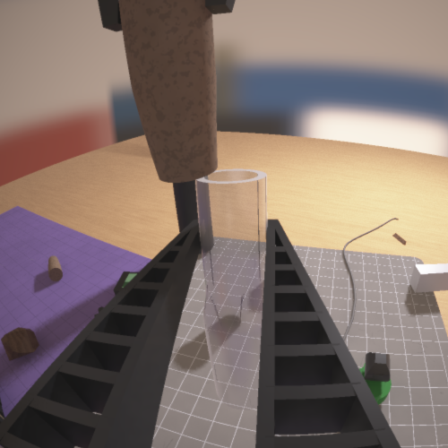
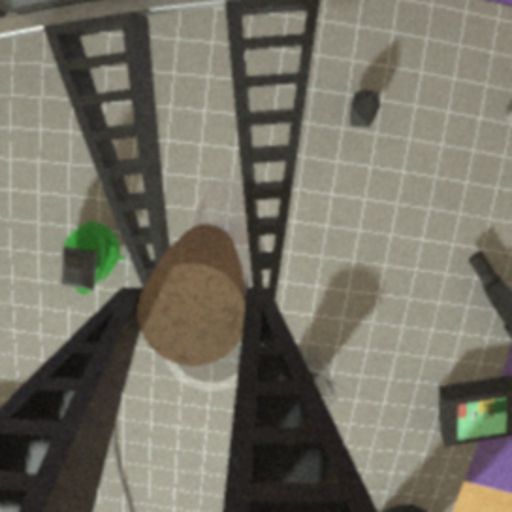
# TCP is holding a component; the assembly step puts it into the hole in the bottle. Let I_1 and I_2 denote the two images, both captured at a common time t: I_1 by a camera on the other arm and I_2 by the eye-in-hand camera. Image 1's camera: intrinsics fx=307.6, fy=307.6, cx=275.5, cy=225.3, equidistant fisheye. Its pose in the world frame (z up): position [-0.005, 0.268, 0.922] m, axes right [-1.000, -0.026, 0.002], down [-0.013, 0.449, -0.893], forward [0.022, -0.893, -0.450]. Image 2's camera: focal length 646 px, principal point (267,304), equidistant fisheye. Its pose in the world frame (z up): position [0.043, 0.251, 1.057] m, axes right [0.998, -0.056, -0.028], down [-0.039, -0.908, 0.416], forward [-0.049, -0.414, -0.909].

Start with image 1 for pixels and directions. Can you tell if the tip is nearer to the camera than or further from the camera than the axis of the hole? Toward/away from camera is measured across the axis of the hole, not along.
nearer
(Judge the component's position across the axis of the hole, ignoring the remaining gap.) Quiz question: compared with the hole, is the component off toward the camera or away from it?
Toward it
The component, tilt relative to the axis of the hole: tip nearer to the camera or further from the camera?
further
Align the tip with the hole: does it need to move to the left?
no
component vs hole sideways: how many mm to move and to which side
13.1 mm, right
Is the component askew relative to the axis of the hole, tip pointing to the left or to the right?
right
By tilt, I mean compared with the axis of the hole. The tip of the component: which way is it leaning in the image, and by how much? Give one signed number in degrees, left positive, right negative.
-5°
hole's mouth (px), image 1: (230,175)
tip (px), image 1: (188,170)
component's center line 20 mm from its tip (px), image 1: (175,93)
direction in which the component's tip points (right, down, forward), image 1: [0.06, 0.85, 0.52]
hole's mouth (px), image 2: (208,355)
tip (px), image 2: (206,252)
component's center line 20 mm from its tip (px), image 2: (200,276)
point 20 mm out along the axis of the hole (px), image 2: (201,396)
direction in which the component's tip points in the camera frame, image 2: [-0.03, -0.34, 0.94]
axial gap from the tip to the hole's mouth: 9.3 mm
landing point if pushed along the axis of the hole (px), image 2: (209,238)
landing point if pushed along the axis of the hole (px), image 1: (190,205)
